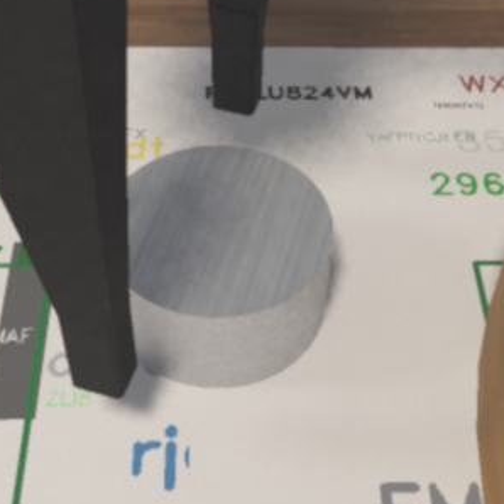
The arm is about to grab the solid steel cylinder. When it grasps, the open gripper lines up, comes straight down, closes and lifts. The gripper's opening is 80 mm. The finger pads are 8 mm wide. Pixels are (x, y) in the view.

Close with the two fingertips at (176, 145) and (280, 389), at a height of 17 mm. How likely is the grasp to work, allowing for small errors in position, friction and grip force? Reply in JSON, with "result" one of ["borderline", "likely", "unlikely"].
{"result": "likely"}
